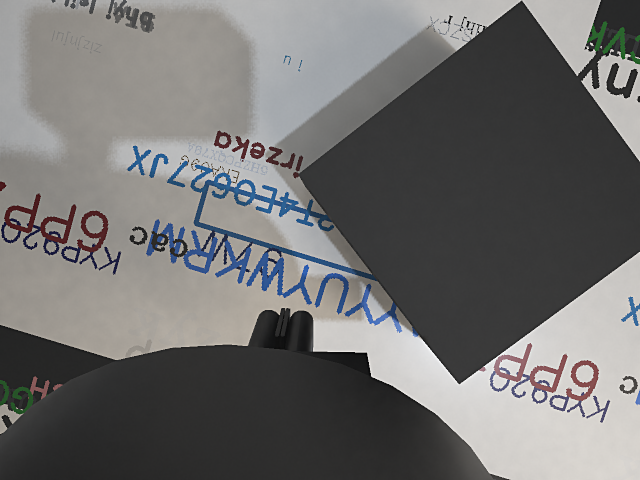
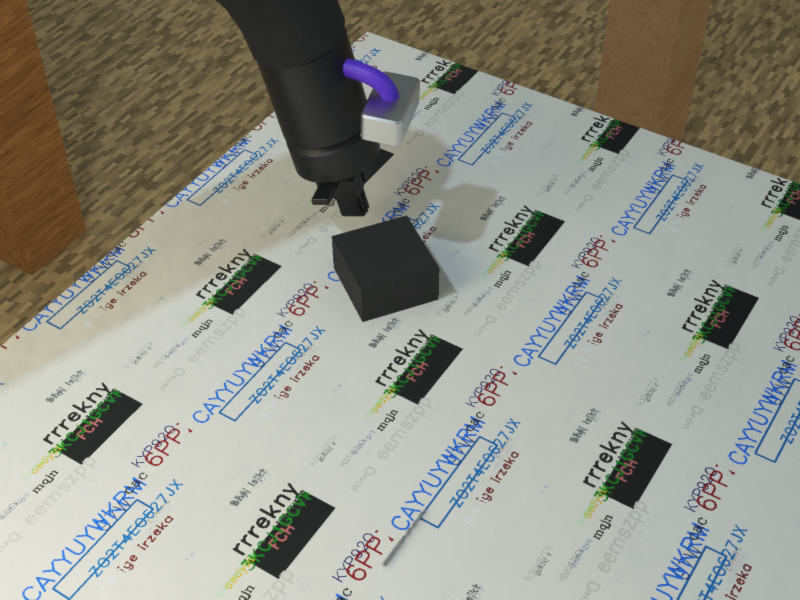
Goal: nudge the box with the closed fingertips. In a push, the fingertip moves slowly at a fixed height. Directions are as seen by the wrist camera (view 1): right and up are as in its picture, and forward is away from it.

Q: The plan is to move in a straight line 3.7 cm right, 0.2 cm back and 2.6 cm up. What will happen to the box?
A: It slides along with almost no turn.

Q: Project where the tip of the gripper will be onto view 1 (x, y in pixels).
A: (421, 248)

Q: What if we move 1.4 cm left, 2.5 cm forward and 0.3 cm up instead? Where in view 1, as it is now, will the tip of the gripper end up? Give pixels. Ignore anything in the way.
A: (250, 316)

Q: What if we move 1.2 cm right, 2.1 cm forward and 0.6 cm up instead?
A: (329, 309)

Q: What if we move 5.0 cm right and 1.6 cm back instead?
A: (493, 363)
